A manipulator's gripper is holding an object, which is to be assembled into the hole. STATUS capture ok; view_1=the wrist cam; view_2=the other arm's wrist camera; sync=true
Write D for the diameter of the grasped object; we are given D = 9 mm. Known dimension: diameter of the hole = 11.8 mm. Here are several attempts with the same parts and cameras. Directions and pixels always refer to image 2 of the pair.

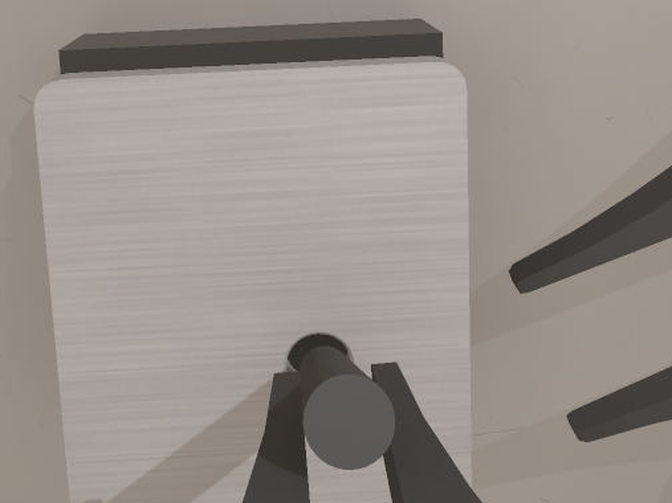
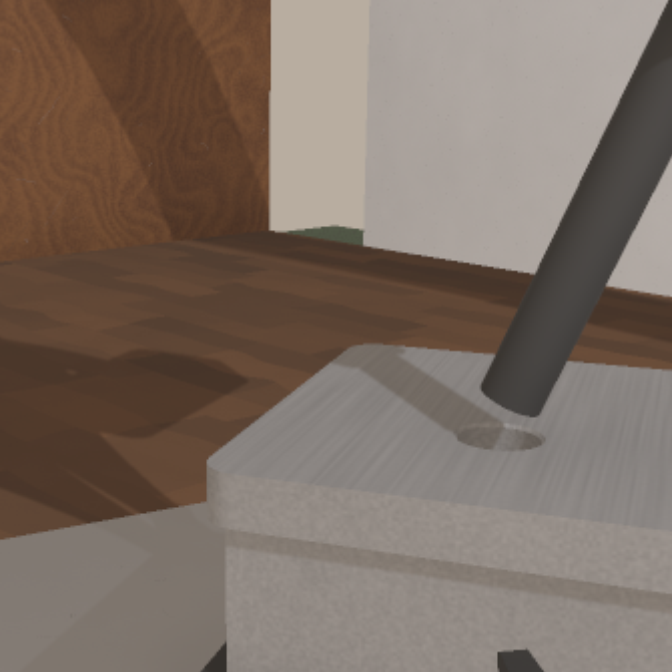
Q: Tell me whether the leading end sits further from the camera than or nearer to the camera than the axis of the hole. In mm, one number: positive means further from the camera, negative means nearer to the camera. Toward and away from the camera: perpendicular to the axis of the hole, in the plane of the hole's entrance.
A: -1.0

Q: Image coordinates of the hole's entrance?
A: [499, 436]

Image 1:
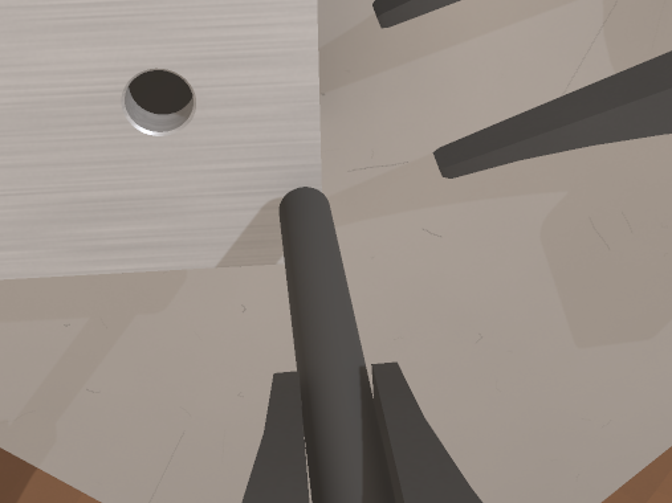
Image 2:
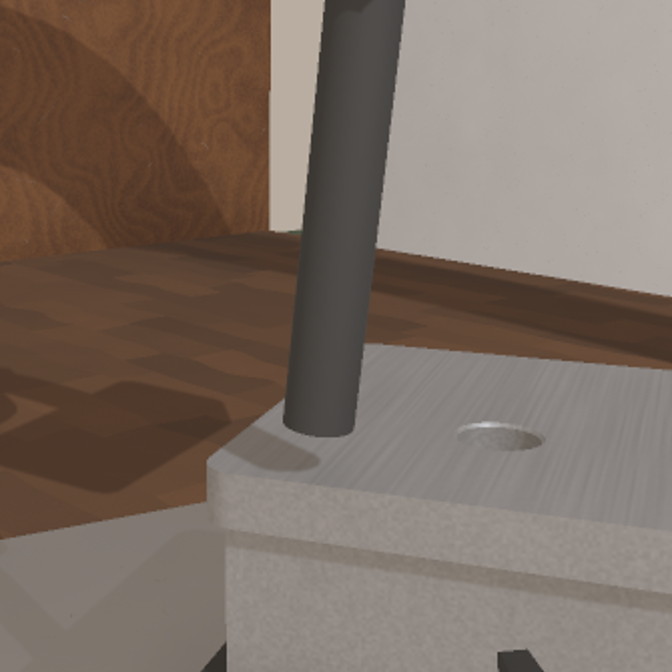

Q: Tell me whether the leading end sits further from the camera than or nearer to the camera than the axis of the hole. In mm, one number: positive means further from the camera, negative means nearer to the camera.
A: -19.4

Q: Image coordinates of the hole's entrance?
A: [499, 436]

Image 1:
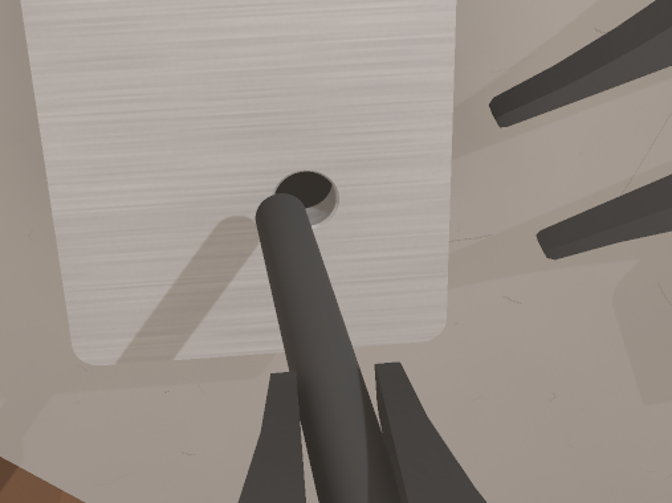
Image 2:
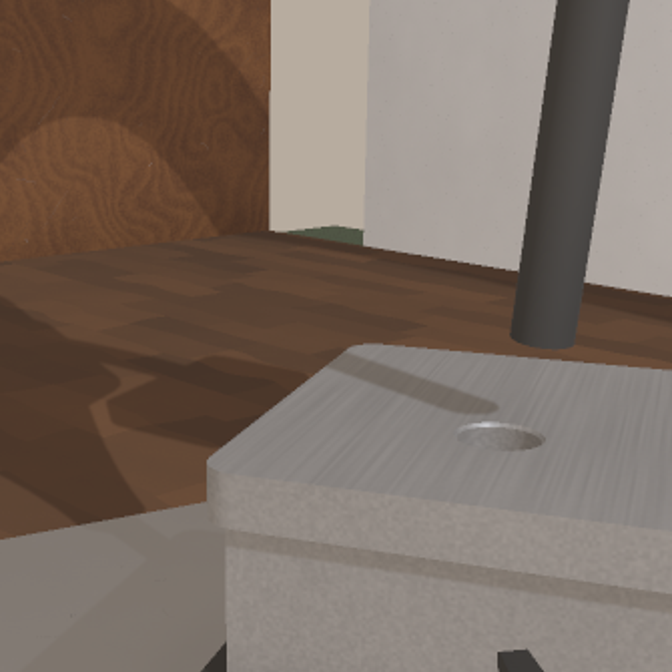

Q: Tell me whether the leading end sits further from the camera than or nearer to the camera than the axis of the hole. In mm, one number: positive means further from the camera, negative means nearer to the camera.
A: 4.6

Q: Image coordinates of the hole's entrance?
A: [499, 436]

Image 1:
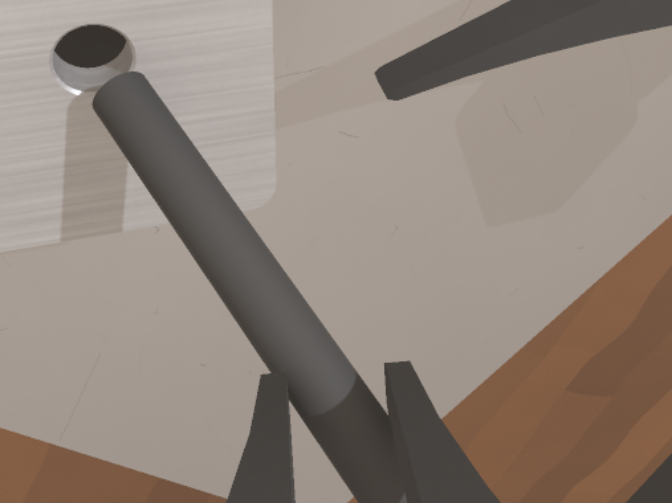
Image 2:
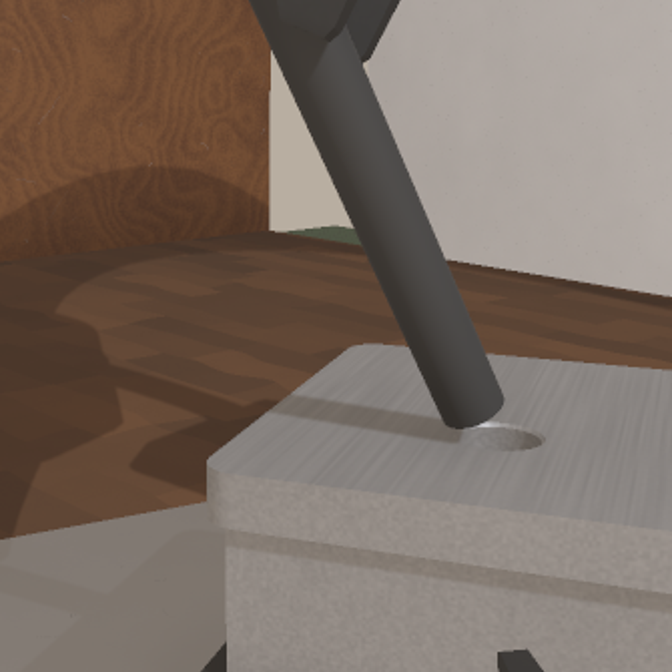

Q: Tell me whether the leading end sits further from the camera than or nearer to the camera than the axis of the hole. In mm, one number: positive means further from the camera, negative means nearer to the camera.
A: -2.6

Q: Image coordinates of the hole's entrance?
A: [499, 436]

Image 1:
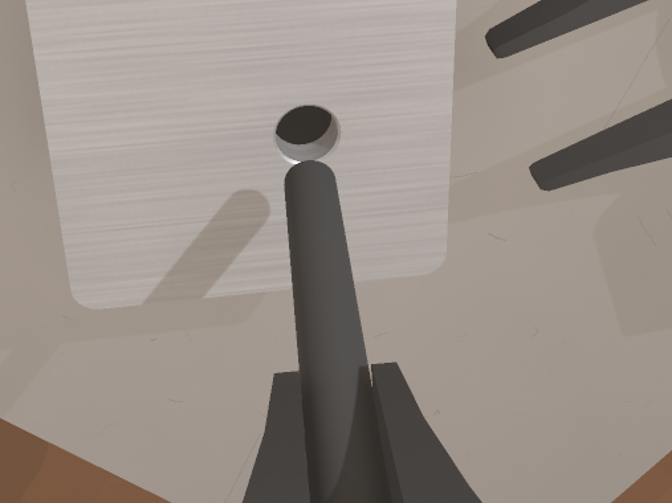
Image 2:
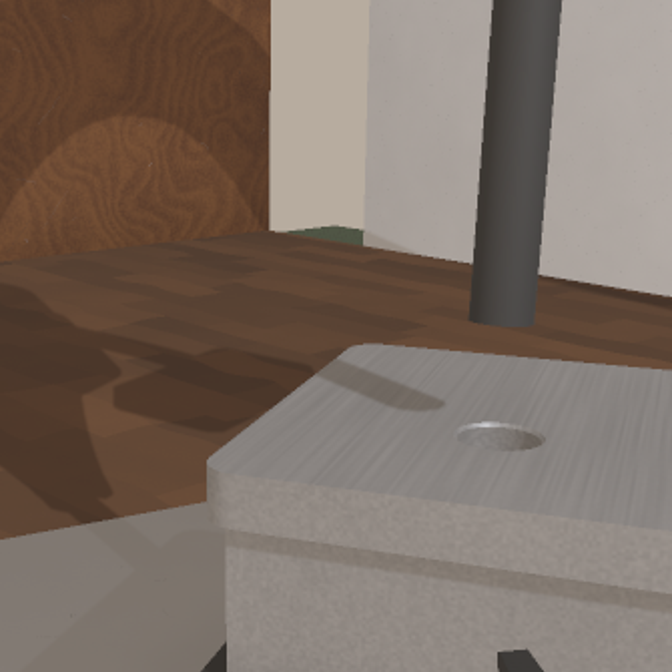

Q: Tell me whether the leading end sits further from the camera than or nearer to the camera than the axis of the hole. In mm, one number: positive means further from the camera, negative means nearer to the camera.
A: 1.9

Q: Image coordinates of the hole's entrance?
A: [499, 436]

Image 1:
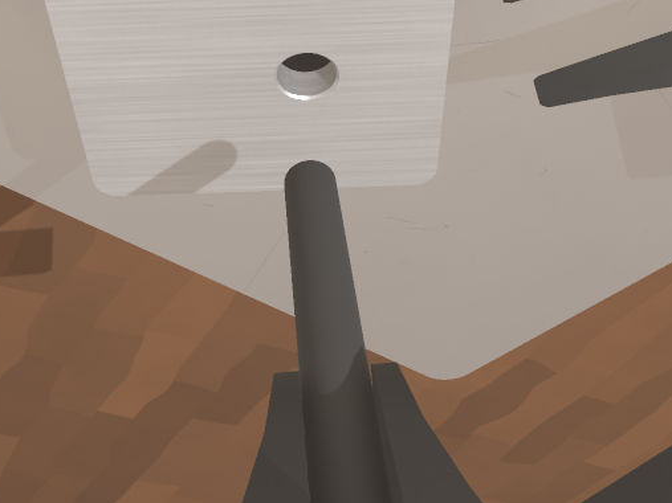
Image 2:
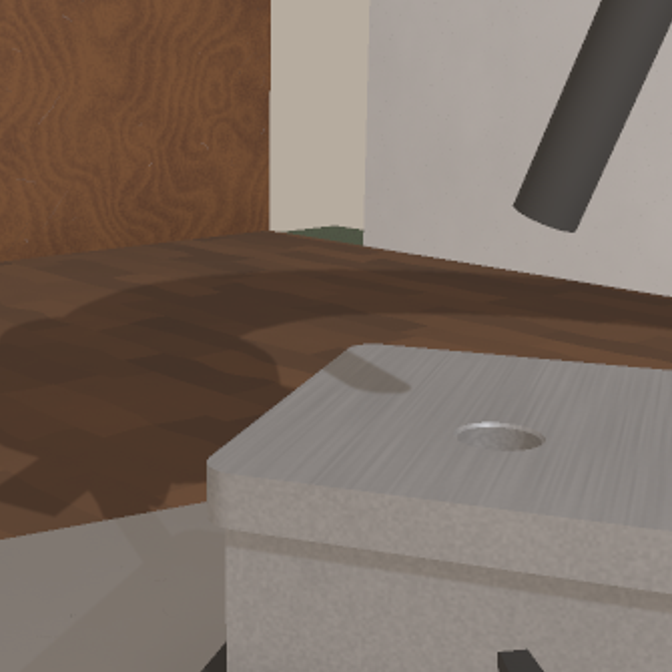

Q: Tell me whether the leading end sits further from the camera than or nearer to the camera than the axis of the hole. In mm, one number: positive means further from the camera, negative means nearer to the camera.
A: -0.3

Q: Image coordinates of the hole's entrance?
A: [499, 436]
